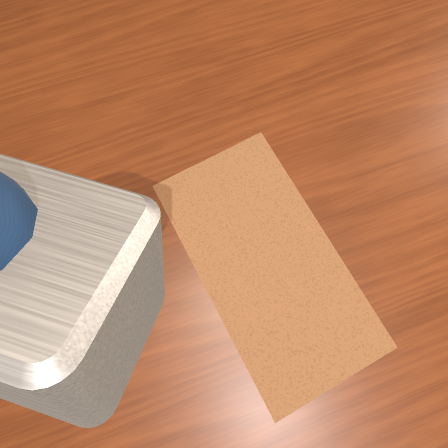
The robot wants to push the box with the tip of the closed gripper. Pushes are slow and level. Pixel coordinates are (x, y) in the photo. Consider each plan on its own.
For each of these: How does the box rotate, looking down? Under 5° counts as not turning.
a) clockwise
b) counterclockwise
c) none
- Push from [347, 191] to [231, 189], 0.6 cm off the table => b
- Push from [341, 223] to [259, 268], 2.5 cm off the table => c
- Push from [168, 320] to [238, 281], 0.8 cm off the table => c
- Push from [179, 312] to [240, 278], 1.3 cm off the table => c
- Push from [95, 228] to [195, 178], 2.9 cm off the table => a
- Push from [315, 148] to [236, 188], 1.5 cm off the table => b
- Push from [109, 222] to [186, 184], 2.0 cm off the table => a
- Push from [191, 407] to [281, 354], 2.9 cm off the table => b
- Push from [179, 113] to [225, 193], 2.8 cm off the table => c
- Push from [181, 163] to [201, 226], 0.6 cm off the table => b
